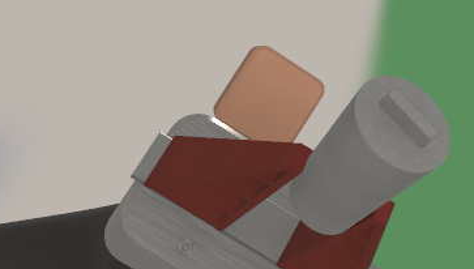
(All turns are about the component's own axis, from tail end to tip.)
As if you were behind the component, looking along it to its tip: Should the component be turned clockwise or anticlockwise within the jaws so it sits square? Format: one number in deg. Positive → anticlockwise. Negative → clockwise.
-17.9
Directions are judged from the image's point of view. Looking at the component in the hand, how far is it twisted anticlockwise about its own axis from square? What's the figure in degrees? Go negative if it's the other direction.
-17.9
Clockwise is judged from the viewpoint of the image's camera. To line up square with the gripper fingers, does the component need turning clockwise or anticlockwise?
Anticlockwise
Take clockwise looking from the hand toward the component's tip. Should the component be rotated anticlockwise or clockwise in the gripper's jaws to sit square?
Clockwise
